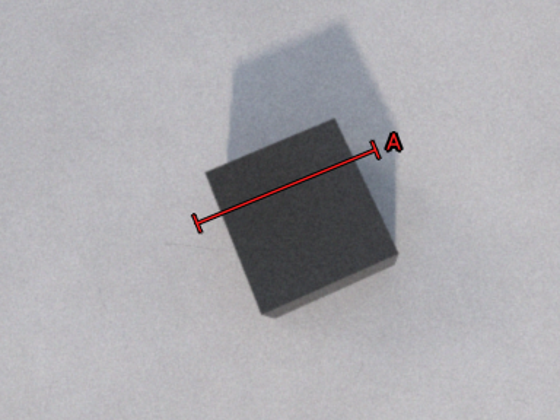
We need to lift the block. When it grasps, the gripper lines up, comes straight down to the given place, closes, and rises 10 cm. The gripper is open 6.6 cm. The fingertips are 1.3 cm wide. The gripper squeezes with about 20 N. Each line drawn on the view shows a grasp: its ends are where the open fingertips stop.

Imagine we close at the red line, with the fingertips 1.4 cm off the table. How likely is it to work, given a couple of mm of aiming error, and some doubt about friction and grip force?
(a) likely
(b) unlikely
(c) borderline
a
